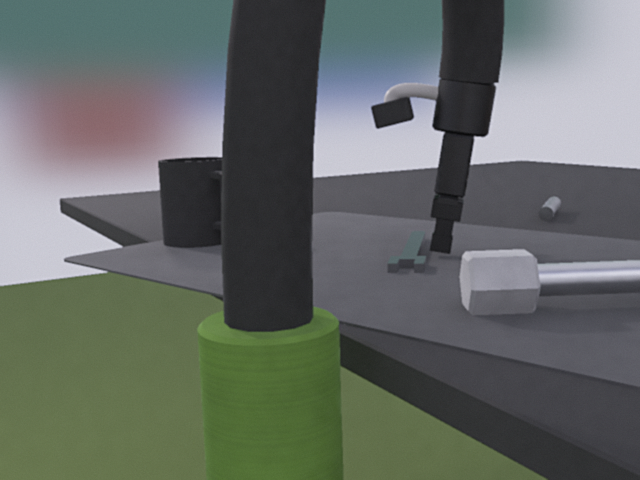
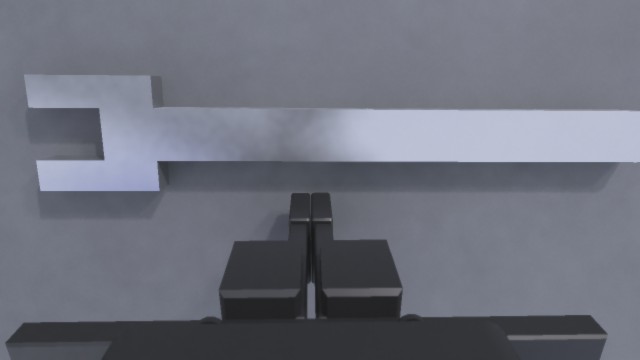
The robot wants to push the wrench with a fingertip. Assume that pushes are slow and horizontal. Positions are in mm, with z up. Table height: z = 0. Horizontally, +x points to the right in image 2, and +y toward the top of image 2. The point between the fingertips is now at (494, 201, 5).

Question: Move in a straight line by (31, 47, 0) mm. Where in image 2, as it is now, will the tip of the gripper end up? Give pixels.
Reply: (417, 66)

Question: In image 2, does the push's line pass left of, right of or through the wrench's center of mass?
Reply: Right of it

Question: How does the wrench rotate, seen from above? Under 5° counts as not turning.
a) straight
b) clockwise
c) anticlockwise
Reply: c

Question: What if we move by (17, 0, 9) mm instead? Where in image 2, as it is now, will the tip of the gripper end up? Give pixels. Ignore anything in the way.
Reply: (368, 231)

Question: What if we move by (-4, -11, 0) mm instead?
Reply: (297, 255)

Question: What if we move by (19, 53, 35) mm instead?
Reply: (404, 28)
